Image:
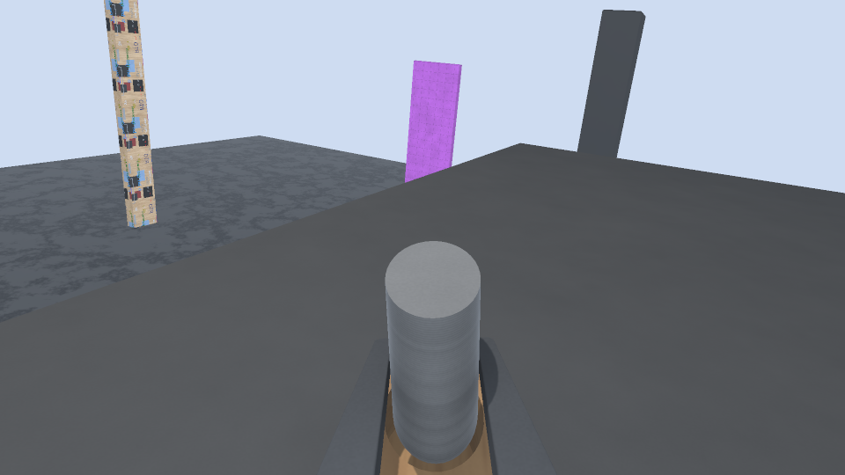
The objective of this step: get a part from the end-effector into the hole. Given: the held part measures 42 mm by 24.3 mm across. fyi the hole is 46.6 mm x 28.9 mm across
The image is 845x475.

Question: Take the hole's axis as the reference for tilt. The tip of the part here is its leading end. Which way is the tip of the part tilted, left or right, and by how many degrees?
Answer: Right, 6 degrees
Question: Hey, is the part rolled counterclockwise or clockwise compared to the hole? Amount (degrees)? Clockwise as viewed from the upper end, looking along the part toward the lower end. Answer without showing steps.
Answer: counterclockwise, 3°
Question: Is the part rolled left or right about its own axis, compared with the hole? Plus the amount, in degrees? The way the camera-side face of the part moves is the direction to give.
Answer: right, 3°
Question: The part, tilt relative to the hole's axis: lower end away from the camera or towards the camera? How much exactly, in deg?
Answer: away, 4°
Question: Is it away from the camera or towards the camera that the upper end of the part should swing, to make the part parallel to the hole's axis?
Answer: away
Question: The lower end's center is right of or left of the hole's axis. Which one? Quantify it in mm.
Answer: right, 0.1 mm
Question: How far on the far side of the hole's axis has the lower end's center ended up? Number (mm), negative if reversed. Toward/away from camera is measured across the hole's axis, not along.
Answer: -0.3
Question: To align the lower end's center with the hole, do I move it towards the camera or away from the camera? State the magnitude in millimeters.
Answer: away, 0.3 mm
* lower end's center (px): x=435, y=405
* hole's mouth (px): x=434, y=410
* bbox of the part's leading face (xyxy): [392, 360, 477, 462]
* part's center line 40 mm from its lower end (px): x=432, y=282
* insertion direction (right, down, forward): [-0.08, 0.94, 0.32]
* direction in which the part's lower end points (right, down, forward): [0.02, 0.92, 0.38]
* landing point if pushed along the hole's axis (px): x=434, y=411
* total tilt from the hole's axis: 7°
